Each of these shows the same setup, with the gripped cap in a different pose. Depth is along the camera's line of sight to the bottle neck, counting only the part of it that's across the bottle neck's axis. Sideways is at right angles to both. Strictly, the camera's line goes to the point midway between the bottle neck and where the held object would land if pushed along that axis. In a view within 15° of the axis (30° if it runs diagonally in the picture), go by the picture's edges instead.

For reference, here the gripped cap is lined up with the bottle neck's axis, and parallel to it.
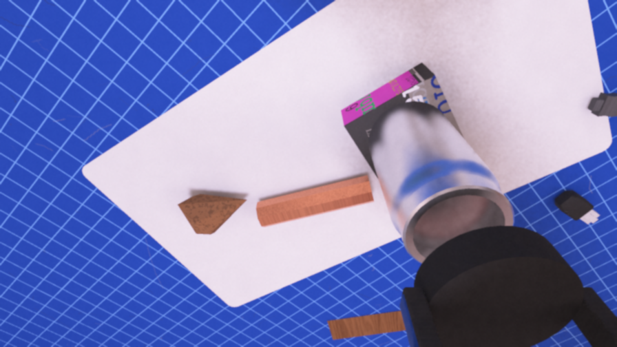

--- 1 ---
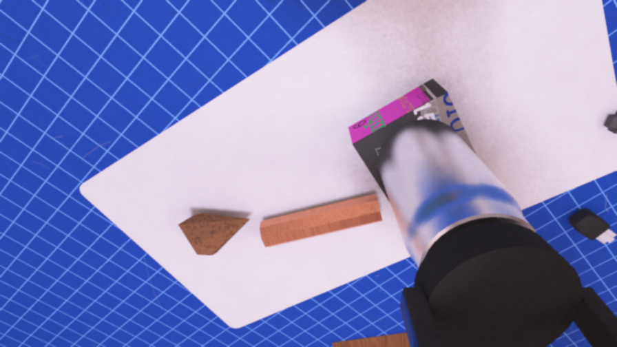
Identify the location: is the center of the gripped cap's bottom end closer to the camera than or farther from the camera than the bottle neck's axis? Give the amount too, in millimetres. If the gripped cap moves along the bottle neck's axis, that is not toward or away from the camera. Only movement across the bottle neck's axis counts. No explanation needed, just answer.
4 mm closer
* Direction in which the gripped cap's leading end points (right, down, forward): [0.00, -0.40, 0.91]
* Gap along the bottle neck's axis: 12 mm
